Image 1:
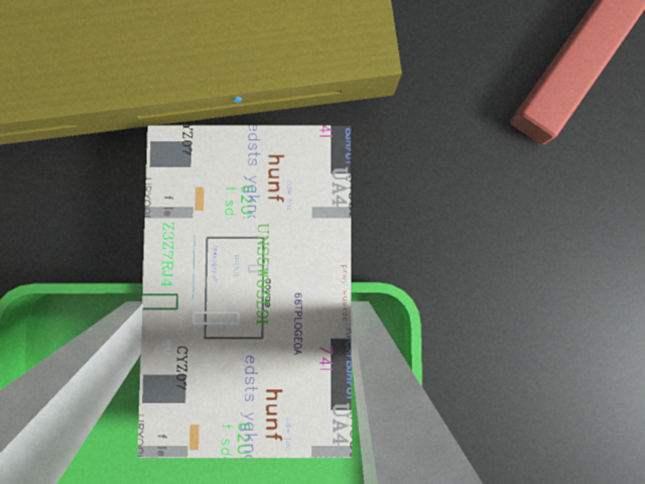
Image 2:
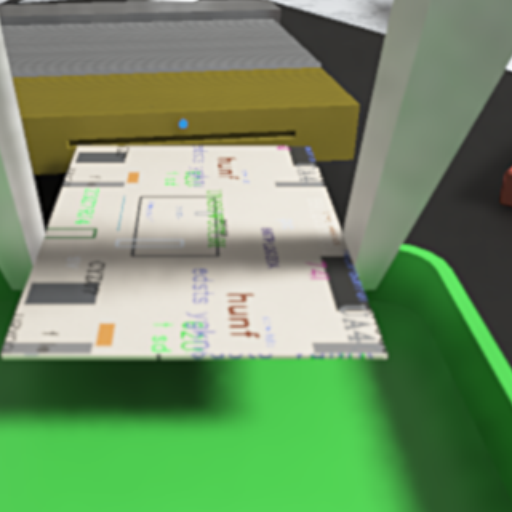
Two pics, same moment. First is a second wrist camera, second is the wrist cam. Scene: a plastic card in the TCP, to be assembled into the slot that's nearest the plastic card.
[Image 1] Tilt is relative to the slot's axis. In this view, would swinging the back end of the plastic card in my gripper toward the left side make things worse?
Yes
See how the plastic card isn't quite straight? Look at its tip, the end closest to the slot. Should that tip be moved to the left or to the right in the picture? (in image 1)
Left
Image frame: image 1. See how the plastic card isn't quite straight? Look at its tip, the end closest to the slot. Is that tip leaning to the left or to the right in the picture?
Right
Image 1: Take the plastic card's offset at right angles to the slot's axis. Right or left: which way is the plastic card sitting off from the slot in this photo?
right
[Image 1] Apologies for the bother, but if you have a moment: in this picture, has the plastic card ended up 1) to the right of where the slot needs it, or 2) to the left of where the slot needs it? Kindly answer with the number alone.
1
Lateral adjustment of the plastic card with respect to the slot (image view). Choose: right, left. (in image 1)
Left
